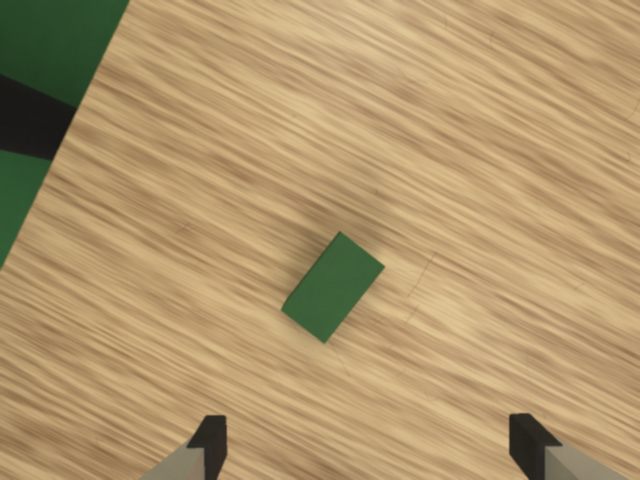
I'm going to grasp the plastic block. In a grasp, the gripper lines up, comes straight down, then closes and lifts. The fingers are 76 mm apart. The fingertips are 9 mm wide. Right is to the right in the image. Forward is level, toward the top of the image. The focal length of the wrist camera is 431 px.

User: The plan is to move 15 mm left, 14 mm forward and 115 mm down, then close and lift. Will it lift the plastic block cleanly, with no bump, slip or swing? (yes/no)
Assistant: yes

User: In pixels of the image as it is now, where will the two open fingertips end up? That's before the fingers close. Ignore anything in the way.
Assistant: (249, 301) and (391, 300)

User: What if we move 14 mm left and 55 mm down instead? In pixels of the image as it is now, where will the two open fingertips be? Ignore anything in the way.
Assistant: (224, 366) and (414, 365)

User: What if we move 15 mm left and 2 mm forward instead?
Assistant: (172, 426) and (452, 424)

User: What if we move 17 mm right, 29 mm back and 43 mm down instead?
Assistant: (299, 452) and (503, 452)

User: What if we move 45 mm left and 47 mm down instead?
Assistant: (140, 372) and (338, 371)
